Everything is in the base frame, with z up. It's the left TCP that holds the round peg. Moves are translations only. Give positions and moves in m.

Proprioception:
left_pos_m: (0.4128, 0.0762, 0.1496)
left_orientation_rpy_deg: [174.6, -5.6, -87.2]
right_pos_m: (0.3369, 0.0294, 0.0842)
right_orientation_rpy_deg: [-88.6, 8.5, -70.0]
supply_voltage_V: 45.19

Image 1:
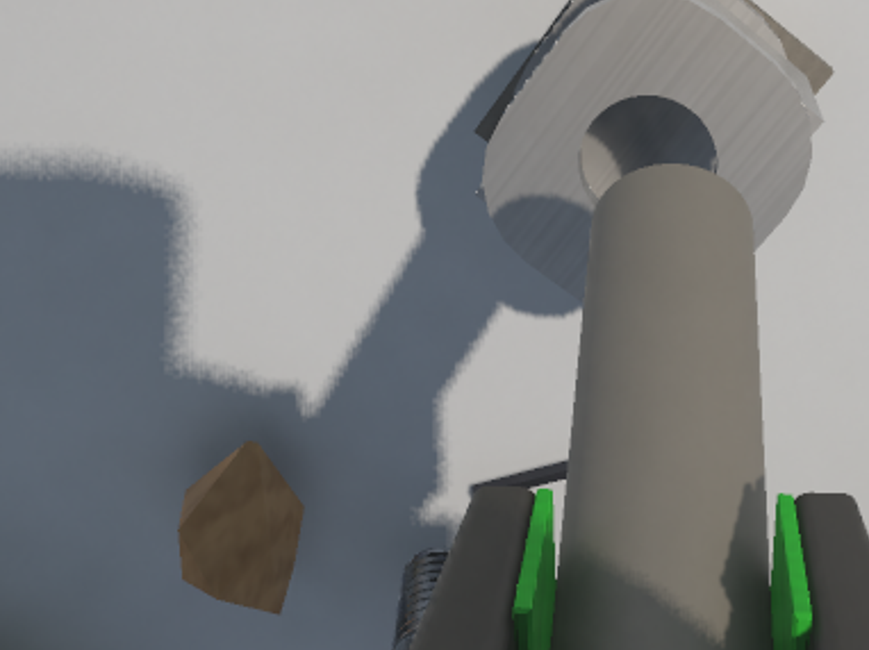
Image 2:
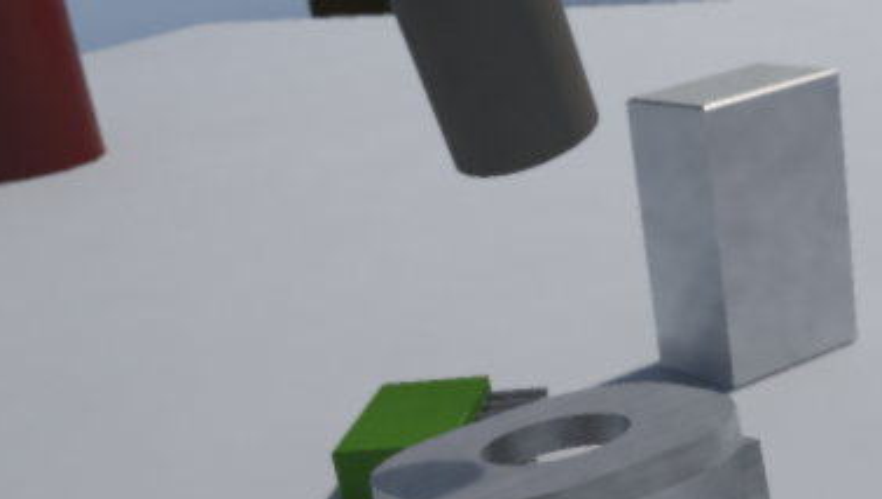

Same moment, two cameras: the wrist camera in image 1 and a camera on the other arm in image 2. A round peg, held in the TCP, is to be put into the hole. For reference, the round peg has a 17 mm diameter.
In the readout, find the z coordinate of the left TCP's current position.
0.1496

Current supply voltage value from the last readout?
45.19 V
